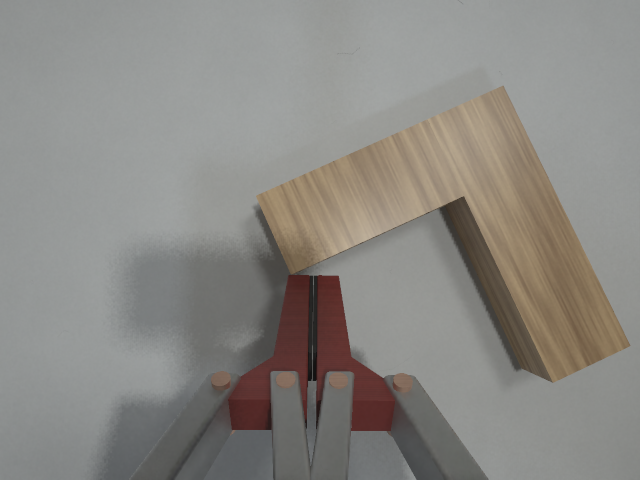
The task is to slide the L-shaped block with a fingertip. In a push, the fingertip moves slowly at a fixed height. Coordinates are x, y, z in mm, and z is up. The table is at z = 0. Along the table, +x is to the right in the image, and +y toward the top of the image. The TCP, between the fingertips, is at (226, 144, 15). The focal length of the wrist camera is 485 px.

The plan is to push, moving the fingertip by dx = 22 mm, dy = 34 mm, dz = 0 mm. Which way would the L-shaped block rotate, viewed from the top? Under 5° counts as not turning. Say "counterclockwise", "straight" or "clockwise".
clockwise

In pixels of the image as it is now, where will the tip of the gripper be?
(381, 185)

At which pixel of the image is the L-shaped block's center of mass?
(451, 221)

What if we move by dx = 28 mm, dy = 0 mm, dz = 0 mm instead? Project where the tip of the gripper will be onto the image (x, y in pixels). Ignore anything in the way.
(400, 288)

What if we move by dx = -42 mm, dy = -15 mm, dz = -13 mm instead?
(192, 330)
